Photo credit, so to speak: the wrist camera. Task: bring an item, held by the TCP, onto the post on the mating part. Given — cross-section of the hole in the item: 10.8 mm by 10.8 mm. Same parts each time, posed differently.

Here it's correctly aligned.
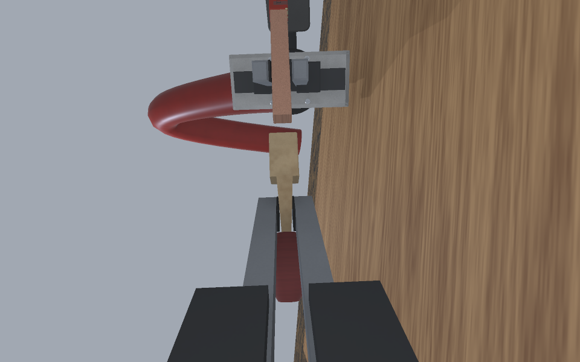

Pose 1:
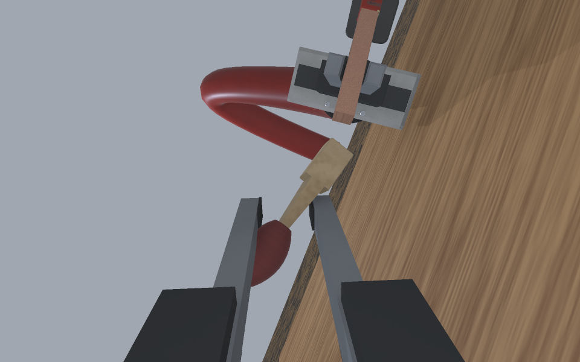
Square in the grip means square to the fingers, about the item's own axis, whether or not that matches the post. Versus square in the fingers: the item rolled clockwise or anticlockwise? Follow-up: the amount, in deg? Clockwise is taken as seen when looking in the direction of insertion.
Clockwise, 14°

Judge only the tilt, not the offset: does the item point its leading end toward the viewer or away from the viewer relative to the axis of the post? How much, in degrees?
Away, 3°

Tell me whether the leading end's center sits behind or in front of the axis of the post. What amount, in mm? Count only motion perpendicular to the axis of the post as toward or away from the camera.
Behind, 8.8 mm

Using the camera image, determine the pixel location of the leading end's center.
(338, 149)

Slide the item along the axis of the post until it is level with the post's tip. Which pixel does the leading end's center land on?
(343, 127)

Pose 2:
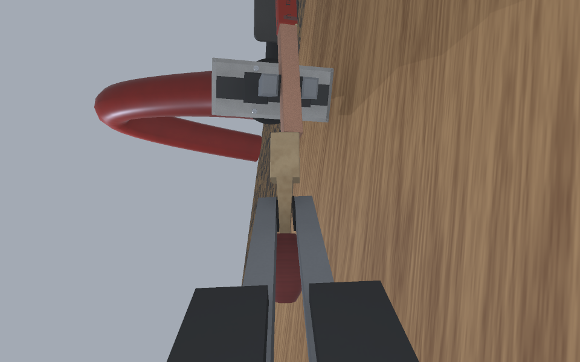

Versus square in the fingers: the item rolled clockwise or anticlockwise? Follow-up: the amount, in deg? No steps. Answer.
Anticlockwise, 2°

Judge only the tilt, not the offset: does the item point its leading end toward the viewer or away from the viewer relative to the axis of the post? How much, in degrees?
Toward, 3°

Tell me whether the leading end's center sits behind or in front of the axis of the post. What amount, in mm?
In front, 2.2 mm

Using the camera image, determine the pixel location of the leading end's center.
(285, 137)

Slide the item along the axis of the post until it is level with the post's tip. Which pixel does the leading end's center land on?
(285, 134)
